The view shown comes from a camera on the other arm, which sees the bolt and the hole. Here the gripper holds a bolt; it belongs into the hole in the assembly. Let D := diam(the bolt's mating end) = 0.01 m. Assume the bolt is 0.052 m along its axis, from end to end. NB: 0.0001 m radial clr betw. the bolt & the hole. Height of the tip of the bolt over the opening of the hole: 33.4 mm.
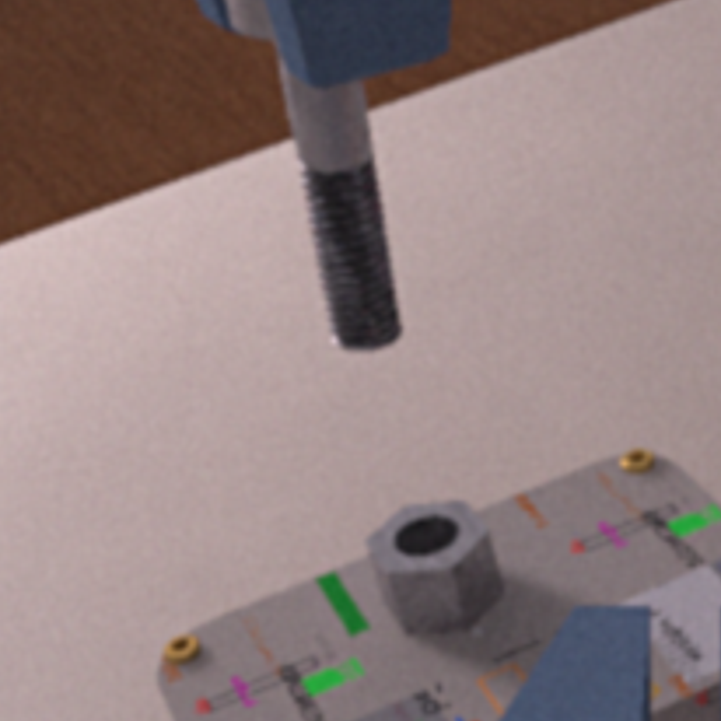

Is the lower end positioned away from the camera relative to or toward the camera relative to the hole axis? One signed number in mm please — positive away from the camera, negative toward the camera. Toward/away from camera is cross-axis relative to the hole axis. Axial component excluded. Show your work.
Lower end at [367, 336], hole at [426, 535]
Gap along the axis ≈ 33.4 mm
Pushed straight in, it lands at [422, 527]
Its miss has a component of 8.9 px away from the camera
Scale that way ≈ 3.81 px/mm
Offset = 8.9 / 3.81 = 2.3 mm
Final answer: 2.3

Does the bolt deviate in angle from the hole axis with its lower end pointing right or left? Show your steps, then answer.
Lower end at [367, 336]
30 mm back along its center line: [330, 124]
If it were straight, that would be at [307, 129]
The difference has a component of 23.1 px right
At about 7.99 px/mm, that's 23.1 / 7.99 = 2.9 mm
Its top leans asin(2.9 / 30) = 6° that way, so its lower end points left
Final answer: Left
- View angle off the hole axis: 55°
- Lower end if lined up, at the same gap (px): [371, 343]
